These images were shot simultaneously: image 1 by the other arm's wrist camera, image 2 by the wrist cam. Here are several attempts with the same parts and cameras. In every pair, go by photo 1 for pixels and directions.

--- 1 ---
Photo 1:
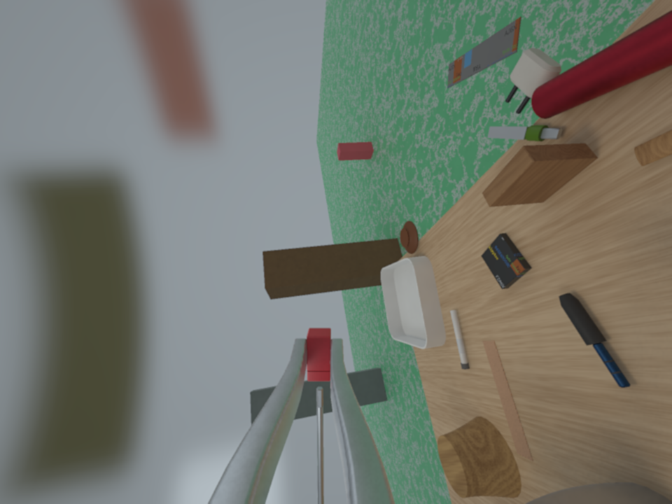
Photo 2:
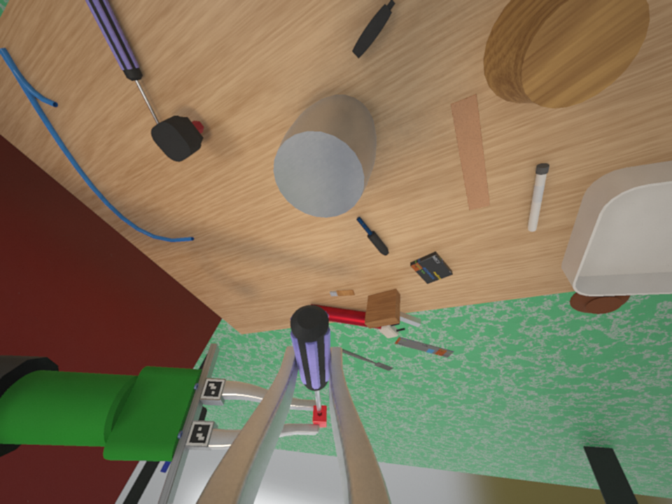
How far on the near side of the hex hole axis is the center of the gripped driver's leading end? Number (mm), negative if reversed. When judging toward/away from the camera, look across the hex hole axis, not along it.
0
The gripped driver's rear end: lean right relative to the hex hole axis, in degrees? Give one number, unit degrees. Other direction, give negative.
0.0
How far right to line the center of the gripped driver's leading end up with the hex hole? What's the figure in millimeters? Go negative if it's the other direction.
0
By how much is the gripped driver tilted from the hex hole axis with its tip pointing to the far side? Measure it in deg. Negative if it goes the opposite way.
0.0
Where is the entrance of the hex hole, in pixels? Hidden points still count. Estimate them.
[319, 374]
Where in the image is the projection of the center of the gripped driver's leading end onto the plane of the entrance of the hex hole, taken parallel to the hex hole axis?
[319, 374]

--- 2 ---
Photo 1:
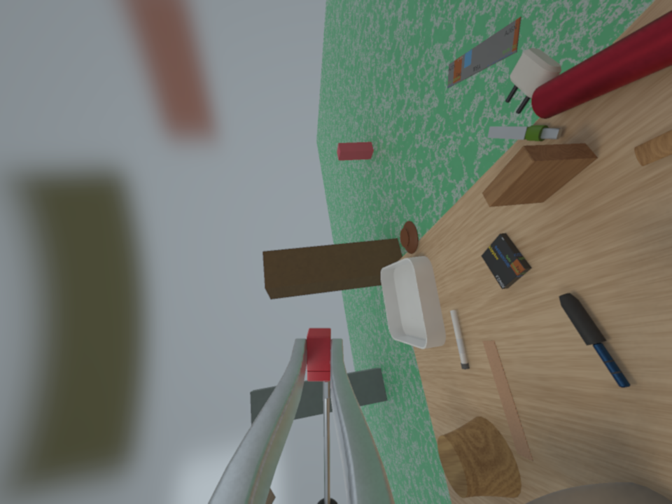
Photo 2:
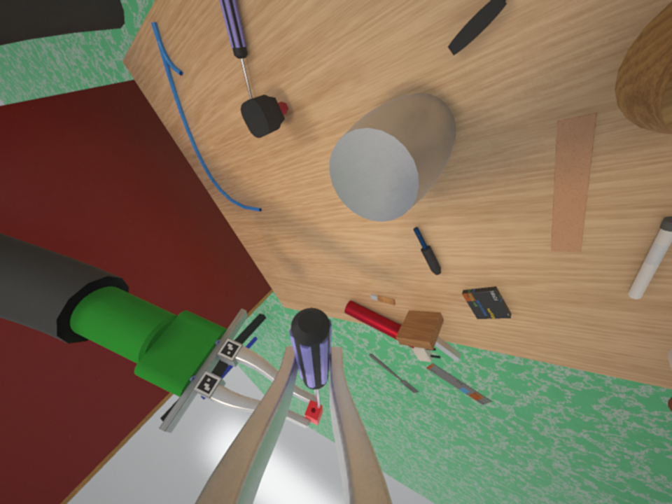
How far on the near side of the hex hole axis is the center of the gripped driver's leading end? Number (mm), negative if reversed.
-3
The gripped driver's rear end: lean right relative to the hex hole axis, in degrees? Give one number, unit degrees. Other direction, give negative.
0.1
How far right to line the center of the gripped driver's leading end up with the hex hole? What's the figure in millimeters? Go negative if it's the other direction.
-4
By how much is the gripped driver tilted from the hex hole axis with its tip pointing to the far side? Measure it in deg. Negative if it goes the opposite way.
-1.2
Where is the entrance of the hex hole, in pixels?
[319, 374]
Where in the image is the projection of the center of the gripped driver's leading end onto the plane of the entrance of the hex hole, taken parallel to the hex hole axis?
[326, 371]

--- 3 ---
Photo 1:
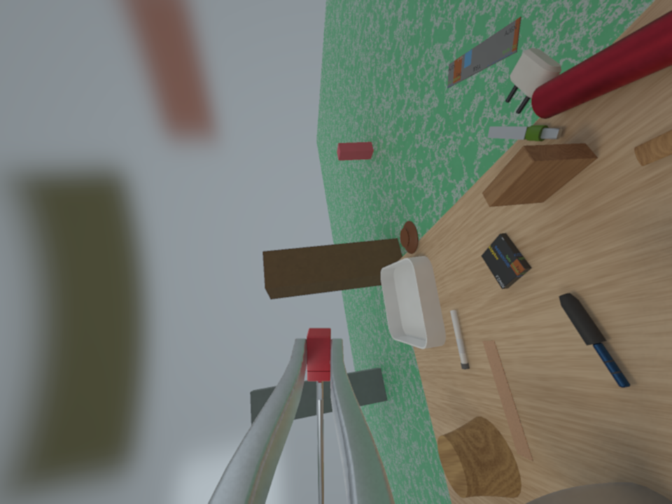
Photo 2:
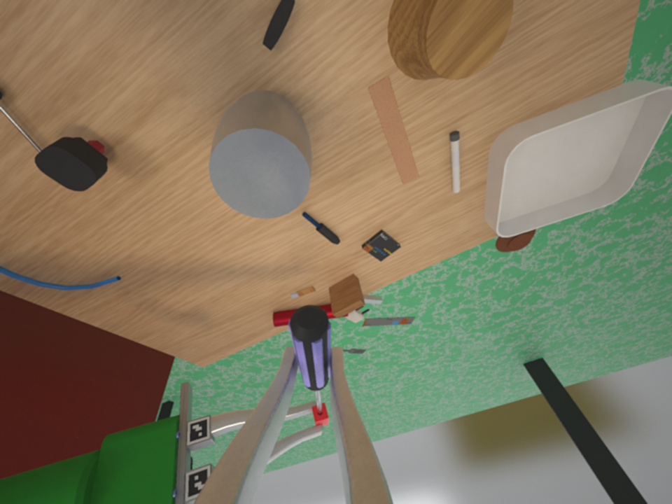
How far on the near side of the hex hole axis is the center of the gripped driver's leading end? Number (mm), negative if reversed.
0
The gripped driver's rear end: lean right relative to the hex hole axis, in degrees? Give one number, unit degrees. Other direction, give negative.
0.0
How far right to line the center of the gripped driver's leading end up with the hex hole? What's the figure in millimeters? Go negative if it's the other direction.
0
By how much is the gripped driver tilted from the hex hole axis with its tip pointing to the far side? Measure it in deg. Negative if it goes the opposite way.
0.2
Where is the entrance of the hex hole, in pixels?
[319, 374]
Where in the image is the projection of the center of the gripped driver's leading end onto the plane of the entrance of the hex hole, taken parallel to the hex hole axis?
[319, 374]

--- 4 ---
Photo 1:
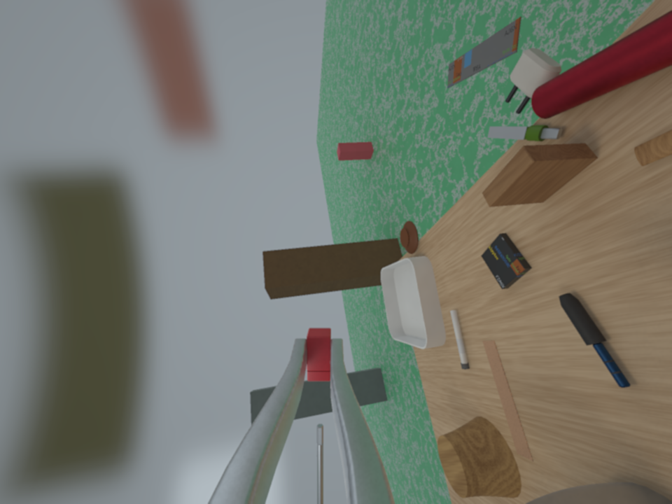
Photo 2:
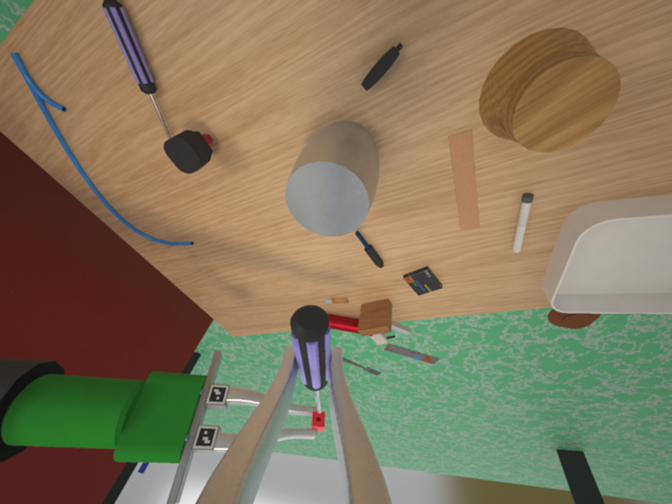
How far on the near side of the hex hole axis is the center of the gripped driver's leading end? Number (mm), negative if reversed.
0
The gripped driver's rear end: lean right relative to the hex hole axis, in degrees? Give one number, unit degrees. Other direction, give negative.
-0.4
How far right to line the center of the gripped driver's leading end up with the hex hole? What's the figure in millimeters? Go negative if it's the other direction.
0
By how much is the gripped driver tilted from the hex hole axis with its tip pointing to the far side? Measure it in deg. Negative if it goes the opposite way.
3.2
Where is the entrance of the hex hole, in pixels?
[319, 374]
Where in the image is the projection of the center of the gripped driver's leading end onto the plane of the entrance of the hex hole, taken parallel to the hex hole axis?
[319, 374]

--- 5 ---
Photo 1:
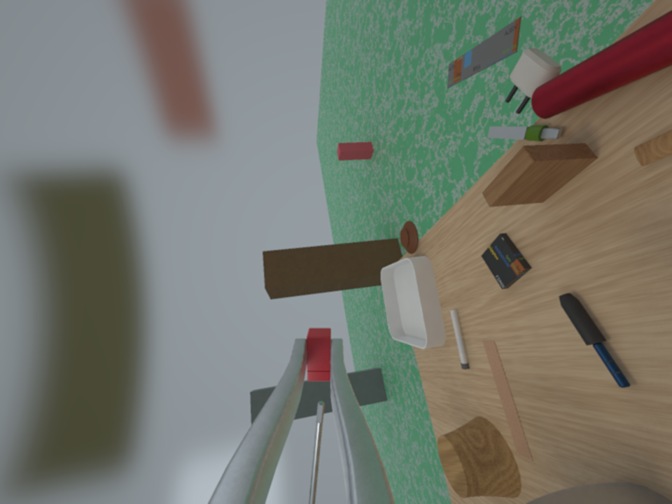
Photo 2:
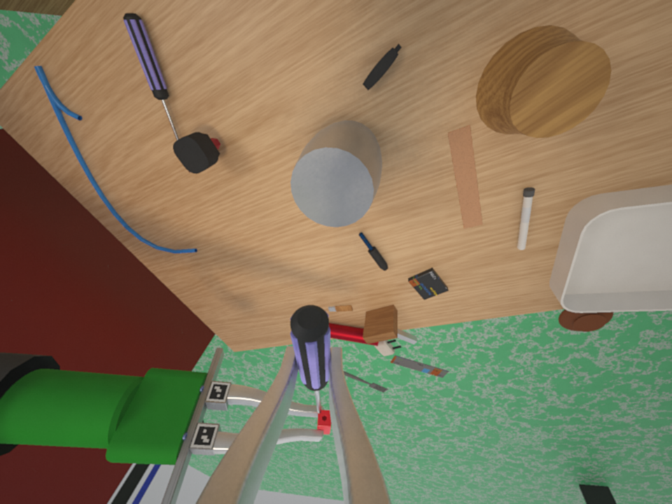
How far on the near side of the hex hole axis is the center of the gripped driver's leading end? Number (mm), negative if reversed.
5
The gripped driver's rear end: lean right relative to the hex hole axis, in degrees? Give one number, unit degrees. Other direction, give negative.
-5.6
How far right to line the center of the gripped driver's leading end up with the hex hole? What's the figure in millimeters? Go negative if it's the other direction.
-1
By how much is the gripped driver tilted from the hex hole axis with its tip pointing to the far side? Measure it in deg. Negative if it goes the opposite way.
2.2
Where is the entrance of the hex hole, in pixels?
[319, 374]
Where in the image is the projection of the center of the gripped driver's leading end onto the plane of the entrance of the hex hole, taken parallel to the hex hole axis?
[321, 380]

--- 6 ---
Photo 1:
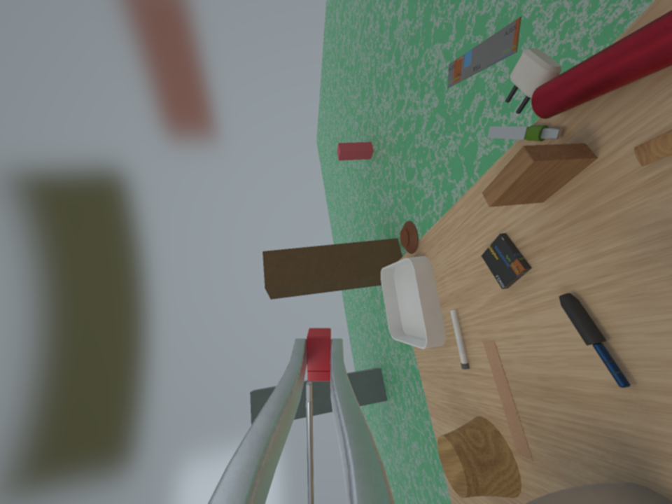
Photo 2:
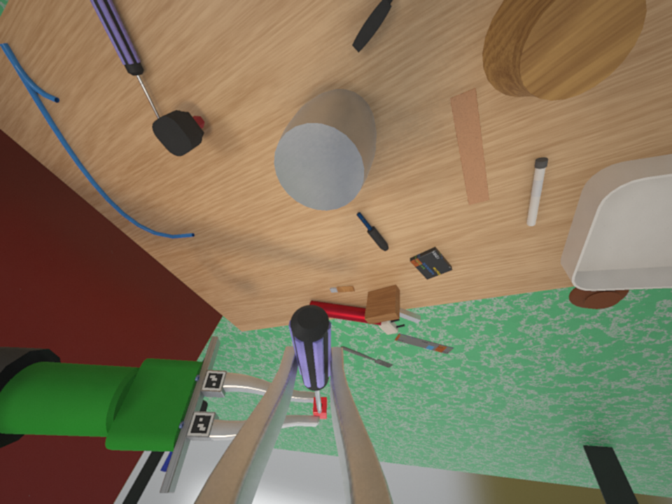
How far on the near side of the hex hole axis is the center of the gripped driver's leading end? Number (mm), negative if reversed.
-1
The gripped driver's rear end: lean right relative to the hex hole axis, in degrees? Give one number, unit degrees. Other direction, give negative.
0.0
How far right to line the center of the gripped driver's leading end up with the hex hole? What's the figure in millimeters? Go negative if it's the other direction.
6
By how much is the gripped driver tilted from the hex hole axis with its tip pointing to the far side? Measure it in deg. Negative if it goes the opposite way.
0.0
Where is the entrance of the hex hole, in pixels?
[319, 374]
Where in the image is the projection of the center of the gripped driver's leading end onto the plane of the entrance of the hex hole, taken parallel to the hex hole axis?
[308, 374]
